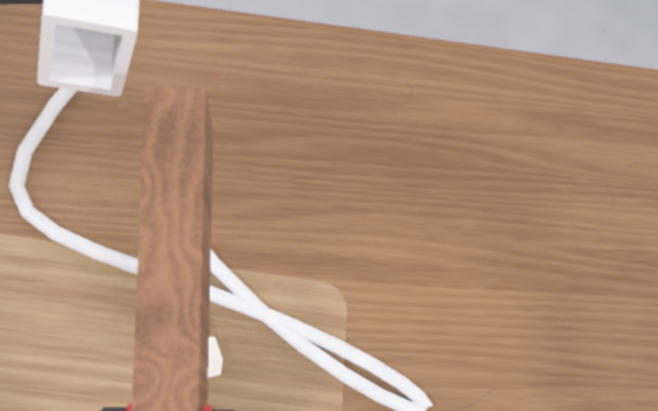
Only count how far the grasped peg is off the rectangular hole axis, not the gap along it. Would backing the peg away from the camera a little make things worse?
Yes
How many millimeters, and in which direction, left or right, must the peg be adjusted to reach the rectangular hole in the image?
16.3 mm, left
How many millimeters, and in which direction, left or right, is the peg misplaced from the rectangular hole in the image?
16.3 mm, right
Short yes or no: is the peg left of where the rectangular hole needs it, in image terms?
No
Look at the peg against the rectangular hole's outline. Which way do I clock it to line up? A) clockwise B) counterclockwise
A
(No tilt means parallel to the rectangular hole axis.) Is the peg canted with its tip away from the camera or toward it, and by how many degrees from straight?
Tip toward the camera, 3°
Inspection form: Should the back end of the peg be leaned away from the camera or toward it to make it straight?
The back end should be leaned 3° toward the camera.
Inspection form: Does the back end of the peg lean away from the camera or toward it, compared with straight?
The back end leans 3° away from the camera.
